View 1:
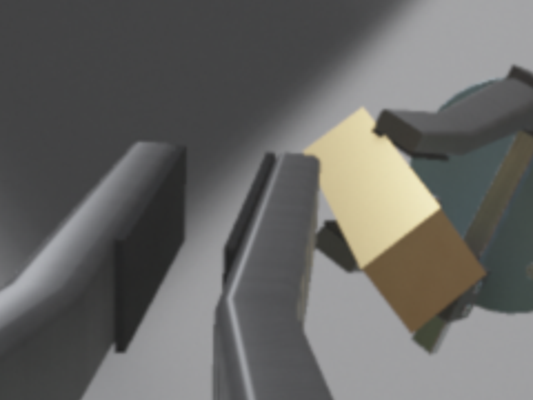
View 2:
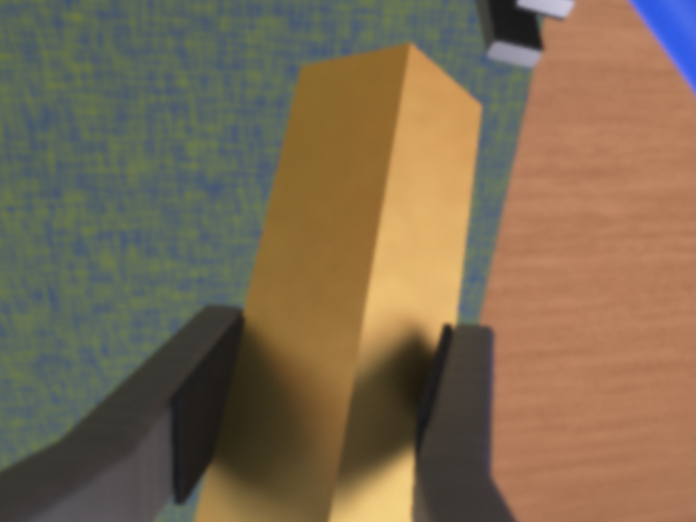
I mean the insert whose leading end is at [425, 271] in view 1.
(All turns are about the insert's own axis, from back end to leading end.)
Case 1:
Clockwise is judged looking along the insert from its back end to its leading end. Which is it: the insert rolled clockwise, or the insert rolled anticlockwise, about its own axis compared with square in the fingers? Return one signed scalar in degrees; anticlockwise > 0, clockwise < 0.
29
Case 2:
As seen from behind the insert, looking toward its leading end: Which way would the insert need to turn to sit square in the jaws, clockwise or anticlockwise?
Clockwise
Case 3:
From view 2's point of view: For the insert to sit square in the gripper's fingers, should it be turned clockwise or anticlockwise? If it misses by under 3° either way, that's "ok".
Clockwise
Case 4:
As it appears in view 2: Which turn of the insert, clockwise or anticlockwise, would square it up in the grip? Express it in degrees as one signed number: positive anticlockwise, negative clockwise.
-29
